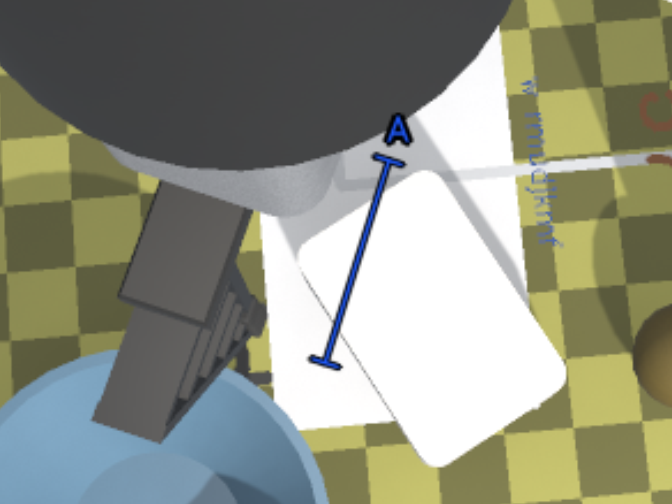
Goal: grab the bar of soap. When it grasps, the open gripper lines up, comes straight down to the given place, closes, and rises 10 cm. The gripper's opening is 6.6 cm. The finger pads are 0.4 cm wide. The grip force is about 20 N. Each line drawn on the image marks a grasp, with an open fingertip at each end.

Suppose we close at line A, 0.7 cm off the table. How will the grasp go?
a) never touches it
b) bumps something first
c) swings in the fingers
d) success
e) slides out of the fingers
e
